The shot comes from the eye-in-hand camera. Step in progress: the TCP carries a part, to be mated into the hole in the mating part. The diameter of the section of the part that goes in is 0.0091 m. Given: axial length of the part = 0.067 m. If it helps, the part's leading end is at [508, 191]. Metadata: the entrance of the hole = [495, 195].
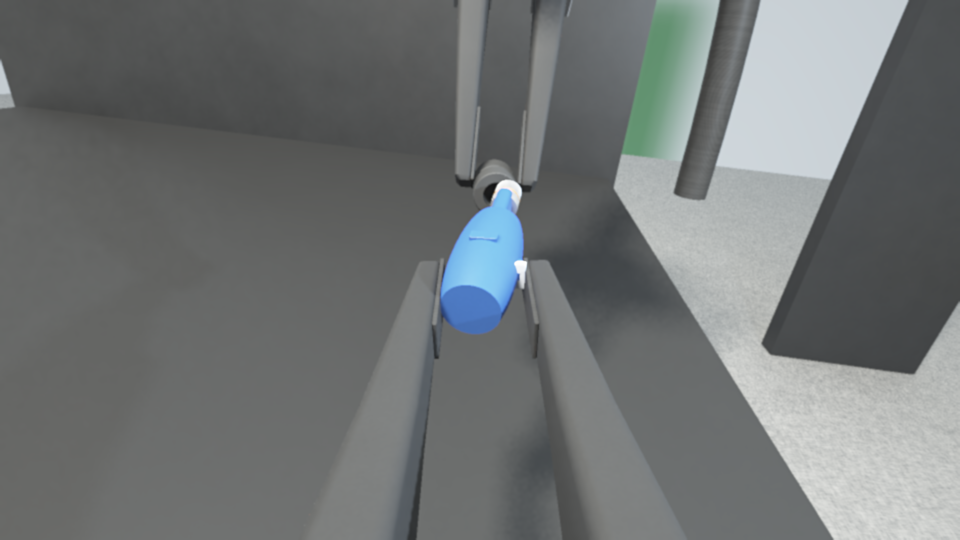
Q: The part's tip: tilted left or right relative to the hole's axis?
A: right

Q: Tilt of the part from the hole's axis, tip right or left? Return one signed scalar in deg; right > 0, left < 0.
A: 13

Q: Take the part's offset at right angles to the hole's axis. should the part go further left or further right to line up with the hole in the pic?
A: further left

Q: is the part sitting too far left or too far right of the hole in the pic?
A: too far right

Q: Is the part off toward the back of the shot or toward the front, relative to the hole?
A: Toward the front

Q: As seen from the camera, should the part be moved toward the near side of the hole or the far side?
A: far

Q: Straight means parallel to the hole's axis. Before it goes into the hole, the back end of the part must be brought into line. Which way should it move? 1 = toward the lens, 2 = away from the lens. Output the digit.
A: 1

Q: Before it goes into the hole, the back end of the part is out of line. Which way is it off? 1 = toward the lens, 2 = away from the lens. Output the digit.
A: 2

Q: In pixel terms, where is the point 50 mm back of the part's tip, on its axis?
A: [483, 269]

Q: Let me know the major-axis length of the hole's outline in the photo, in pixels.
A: 26 px

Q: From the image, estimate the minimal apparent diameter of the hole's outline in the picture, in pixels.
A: 25 px

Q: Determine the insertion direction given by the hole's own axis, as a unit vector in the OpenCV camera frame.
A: [0.00, -0.41, 0.91]

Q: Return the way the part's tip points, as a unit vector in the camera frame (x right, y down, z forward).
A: [0.19, -0.56, 0.81]

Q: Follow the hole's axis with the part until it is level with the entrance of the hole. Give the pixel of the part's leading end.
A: [508, 189]

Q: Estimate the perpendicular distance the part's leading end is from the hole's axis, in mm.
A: 4.9 mm
